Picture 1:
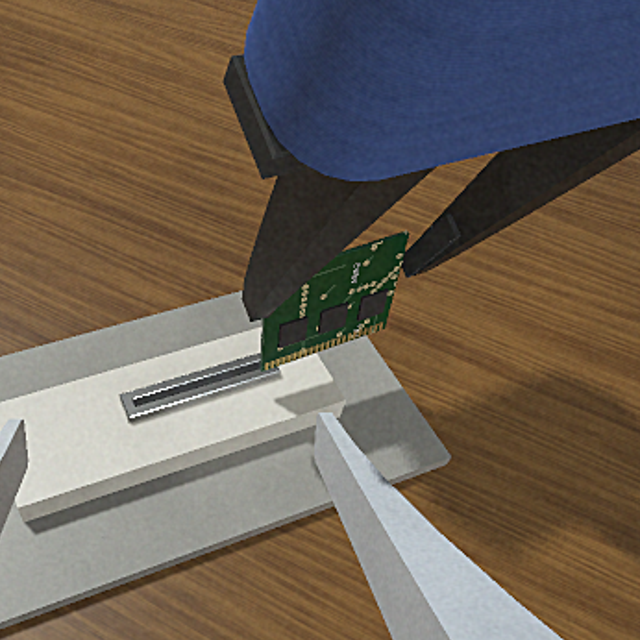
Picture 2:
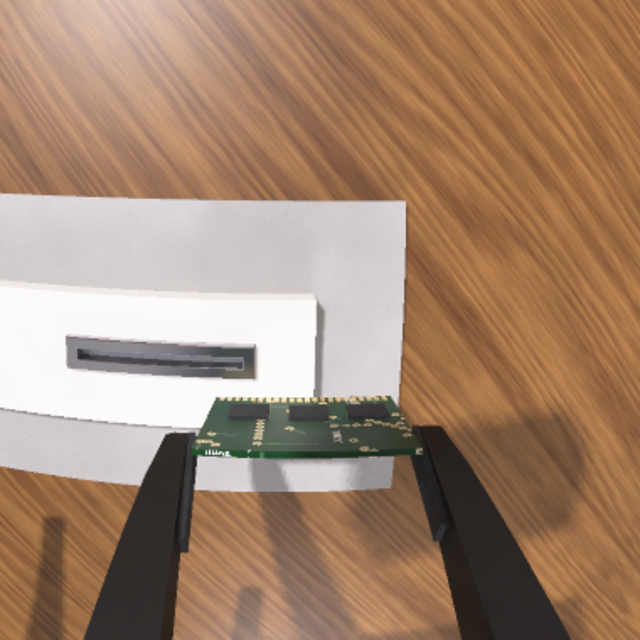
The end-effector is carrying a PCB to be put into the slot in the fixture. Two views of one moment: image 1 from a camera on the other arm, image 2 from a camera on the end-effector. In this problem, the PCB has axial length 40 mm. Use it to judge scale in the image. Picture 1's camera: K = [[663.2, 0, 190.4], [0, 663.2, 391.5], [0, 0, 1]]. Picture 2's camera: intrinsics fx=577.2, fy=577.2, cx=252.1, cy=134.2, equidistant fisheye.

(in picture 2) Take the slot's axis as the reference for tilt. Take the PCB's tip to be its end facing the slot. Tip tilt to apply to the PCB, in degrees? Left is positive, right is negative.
+4°

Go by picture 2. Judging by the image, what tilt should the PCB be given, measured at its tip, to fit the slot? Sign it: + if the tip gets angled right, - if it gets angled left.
-4°

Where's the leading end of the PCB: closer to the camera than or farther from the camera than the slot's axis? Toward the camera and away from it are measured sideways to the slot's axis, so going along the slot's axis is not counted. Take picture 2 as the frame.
Farther

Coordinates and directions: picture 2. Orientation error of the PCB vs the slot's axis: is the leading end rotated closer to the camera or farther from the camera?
Farther

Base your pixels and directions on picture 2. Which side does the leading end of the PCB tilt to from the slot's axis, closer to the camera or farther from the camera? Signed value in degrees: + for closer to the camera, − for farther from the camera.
-4
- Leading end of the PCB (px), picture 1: [323, 348]
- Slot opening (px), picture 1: [201, 382]
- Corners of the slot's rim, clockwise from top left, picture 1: [132, 398], [263, 359], [267, 366], [135, 406]
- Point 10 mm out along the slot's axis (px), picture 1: [202, 363]
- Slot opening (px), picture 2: [157, 360]
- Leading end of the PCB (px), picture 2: [303, 400]
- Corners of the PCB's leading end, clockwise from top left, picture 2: [218, 396], [388, 395], [388, 401], [218, 401]
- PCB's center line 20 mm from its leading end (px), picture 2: [305, 424]
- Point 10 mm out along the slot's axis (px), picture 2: [150, 371]
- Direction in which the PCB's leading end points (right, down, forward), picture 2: [0.07, 0.17, 0.98]
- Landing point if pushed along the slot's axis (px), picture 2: [301, 388]
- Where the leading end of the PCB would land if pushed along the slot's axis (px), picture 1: [318, 365]

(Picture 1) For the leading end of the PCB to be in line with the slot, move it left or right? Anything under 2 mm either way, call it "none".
Left
